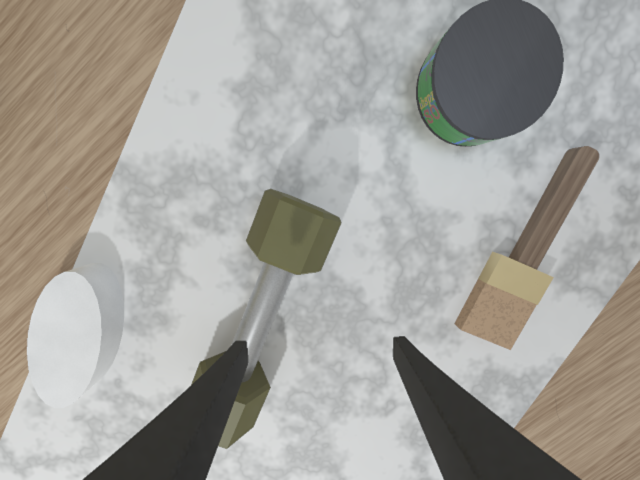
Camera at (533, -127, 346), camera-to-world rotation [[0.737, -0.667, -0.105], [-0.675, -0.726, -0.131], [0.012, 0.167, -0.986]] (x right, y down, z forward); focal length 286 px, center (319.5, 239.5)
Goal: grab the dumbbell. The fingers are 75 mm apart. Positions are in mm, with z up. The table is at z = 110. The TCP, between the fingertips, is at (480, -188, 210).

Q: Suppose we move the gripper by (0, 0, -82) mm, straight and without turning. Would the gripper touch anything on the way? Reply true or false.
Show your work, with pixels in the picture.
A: Path of the gripper's tip: (320, 349) to (319, 293)
Height above the table: 100 mm to 18 mm
After 63 mm, a finger hits the dumbbell at (266, 297).
Answer: true

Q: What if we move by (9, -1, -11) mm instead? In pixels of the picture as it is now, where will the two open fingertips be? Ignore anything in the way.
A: (265, 330) and (401, 327)

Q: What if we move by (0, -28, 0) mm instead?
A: (286, 387) and (427, 383)

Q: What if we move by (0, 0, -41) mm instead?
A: (262, 316) and (376, 313)

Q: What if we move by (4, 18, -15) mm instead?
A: (237, 310) and (371, 306)

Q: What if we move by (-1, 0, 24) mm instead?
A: (232, 383) and (404, 378)

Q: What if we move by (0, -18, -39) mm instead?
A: (281, 336) and (394, 333)

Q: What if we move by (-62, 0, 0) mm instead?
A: (165, 423) and (304, 419)

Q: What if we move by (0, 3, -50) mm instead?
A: (261, 307) and (370, 304)
